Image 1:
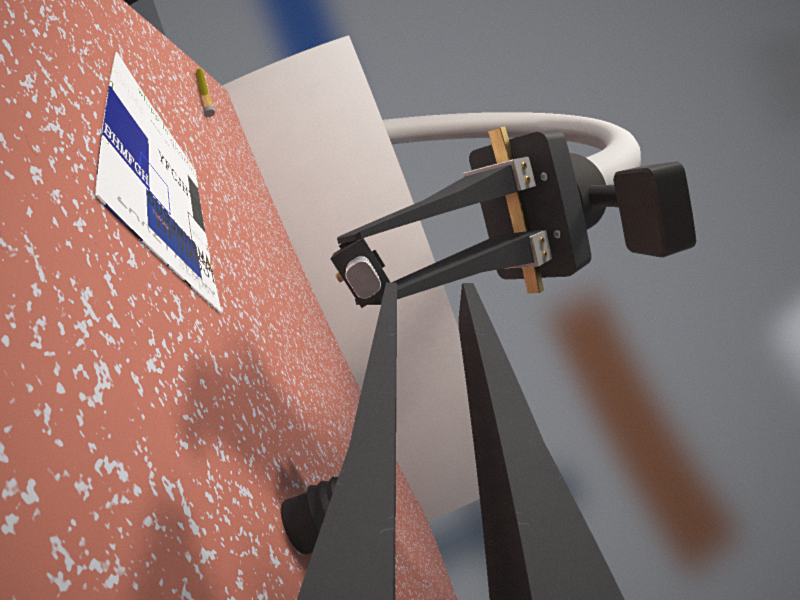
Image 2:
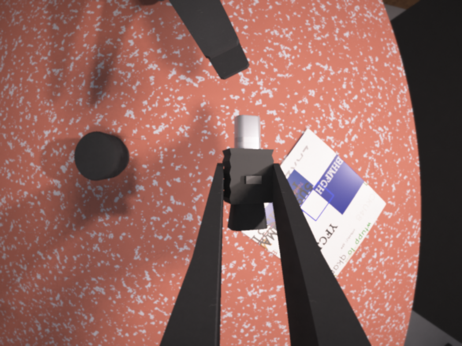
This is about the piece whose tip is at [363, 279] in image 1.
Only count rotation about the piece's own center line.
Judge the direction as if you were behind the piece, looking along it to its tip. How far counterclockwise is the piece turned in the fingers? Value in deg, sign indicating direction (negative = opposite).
-16

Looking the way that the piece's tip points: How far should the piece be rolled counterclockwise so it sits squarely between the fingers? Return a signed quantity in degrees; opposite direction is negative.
16

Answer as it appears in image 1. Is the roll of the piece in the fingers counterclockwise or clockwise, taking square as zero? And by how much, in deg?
counterclockwise, 16 deg

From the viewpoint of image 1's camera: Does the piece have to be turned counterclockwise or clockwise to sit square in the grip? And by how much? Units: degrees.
clockwise, 16 deg
